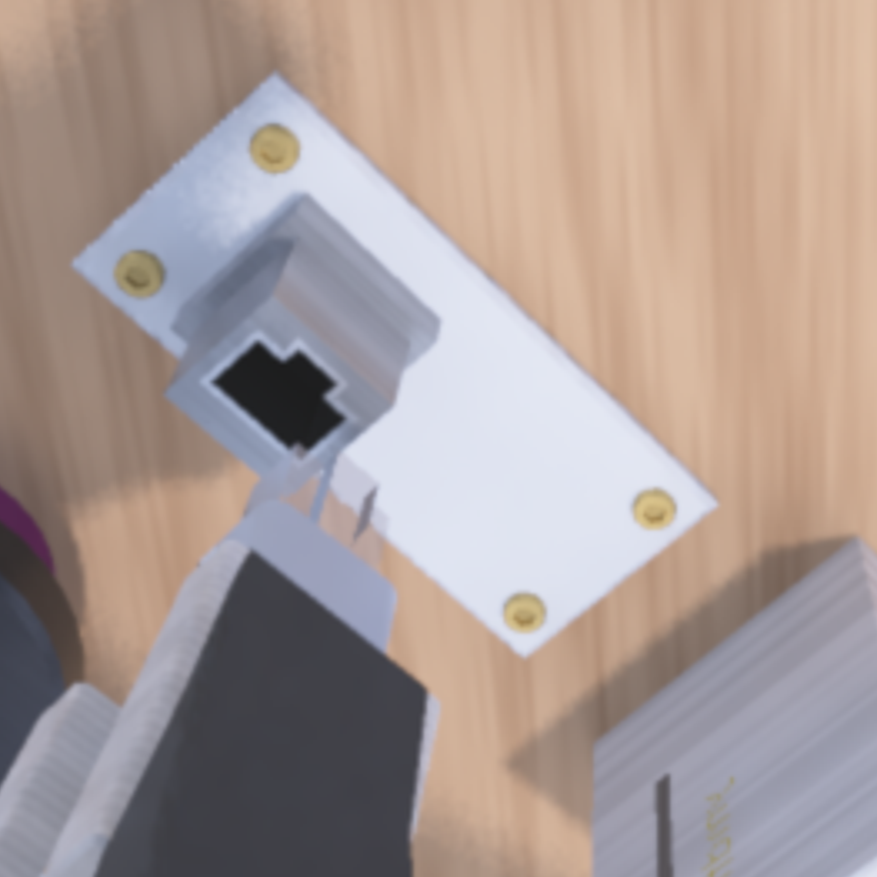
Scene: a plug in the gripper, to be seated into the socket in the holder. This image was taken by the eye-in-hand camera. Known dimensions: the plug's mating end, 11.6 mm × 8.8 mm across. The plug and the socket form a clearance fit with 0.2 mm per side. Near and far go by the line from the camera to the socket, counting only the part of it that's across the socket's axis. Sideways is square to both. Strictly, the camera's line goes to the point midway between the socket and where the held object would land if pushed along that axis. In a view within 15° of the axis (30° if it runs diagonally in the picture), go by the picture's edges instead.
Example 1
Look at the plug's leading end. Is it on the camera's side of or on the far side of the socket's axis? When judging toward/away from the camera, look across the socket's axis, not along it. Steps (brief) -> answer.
Tip at (322, 500), socket at (279, 400)
Gap along the axis ≈ 10.2 mm
Pushed straight in, it lands at (337, 452)
Its miss has a component of 32.1 px away from the camera
Scale that way ≈ 8.68 px/mm
Offset = 32.1 / 8.68 = 3.7 mm
=> far side
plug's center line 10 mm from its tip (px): (306, 553)
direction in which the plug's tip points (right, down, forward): [-0.08, -0.45, 0.89]
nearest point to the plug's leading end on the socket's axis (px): (261, 447)
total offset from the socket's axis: 7.9 mm
